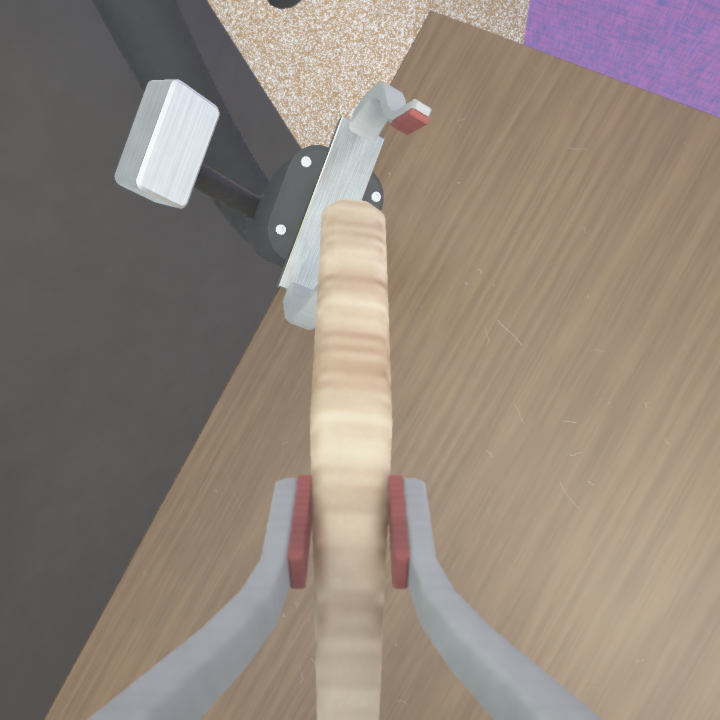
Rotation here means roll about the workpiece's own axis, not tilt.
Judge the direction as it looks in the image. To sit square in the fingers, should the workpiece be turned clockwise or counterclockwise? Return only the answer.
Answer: counterclockwise
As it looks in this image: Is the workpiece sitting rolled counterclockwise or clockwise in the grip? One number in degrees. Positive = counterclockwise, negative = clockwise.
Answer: -10
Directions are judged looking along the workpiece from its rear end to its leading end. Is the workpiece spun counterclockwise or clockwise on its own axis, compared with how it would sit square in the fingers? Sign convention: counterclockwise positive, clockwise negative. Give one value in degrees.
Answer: -10
